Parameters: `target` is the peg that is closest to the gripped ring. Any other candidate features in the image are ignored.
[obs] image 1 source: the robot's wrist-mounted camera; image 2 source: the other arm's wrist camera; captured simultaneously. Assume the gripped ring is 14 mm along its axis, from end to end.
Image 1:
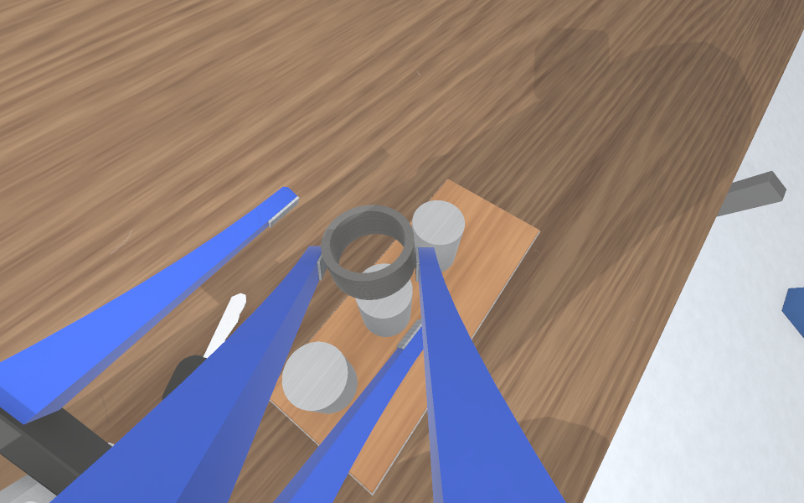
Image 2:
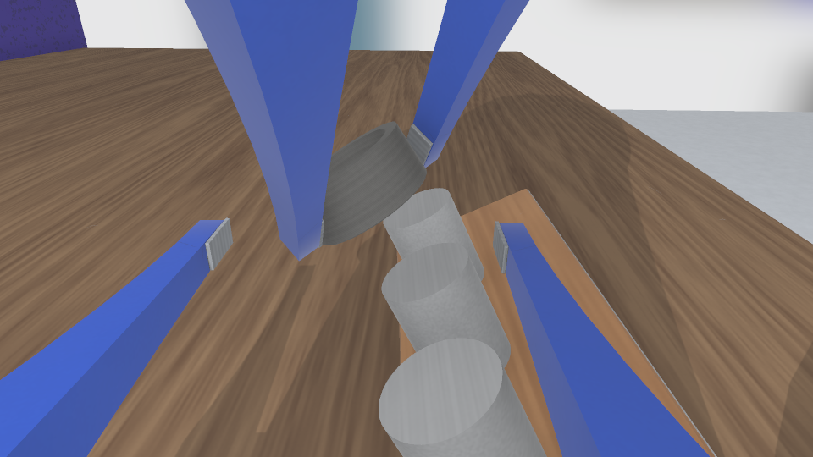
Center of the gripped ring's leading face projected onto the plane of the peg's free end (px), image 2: (410, 275)

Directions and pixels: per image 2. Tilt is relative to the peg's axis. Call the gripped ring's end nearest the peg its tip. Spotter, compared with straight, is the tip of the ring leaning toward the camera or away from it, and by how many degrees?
Toward the camera, 4°
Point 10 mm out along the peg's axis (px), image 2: (408, 241)

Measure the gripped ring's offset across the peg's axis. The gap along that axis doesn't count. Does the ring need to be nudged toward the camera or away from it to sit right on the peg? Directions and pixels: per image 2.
Toward it

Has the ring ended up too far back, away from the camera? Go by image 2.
Yes
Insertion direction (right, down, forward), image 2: [0.42, 0.81, 0.40]
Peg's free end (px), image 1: (383, 289)

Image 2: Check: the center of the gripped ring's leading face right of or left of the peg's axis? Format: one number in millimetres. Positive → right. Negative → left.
-3.9

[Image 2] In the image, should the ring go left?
No
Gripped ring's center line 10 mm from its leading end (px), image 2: (350, 173)
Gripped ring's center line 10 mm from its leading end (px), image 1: (369, 247)

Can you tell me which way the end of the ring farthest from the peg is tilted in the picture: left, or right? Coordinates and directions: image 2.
Left

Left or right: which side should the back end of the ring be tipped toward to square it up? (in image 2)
Right
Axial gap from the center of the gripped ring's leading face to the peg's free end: 23.4 mm
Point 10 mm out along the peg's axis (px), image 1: (382, 281)
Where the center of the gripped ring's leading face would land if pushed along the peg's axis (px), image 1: (376, 284)
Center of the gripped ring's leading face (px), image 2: (372, 205)
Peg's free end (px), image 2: (423, 270)
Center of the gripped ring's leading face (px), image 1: (373, 261)
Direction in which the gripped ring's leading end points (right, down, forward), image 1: [0.07, 0.56, 0.83]

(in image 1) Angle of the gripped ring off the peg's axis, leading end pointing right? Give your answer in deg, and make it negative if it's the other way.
3

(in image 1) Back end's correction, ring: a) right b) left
a
